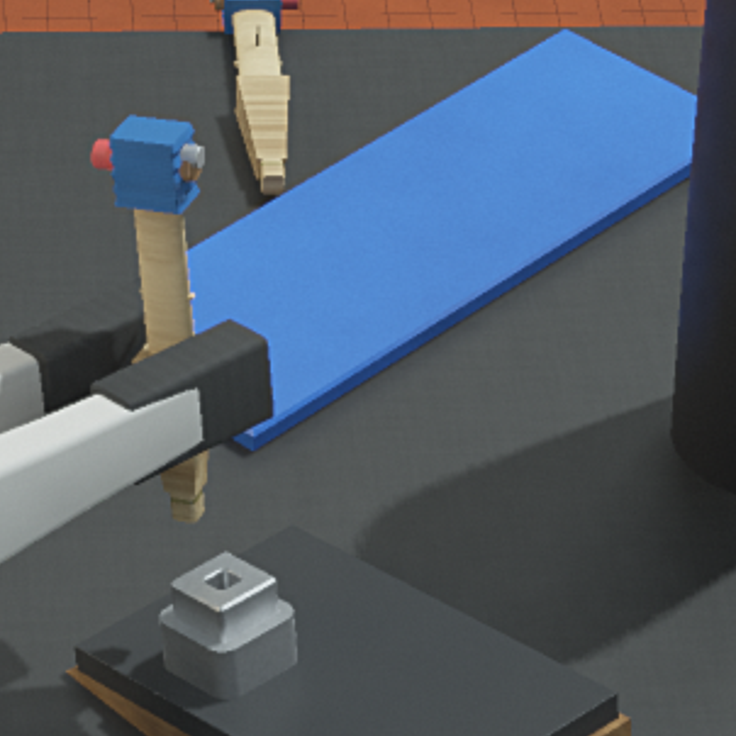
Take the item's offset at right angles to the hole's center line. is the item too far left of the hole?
yes

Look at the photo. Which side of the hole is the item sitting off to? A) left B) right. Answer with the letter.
A

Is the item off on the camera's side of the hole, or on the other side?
the other side
